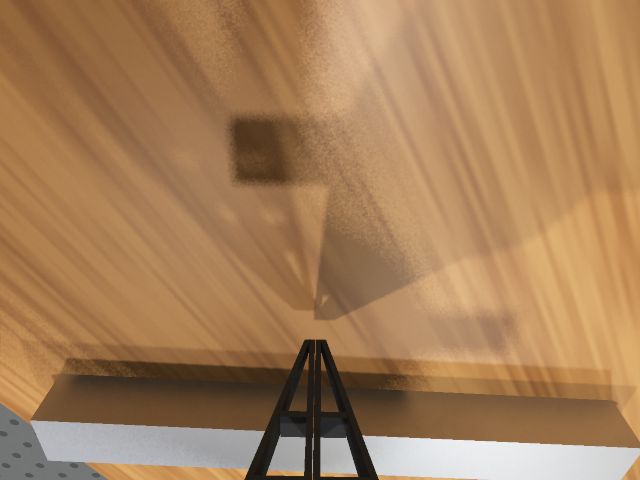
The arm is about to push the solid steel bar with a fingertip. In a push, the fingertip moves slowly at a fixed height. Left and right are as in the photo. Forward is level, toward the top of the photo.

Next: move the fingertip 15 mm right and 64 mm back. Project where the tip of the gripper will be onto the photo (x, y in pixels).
(354, 463)

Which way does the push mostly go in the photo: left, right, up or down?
down

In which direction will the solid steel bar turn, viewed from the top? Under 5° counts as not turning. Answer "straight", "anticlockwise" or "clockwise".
straight
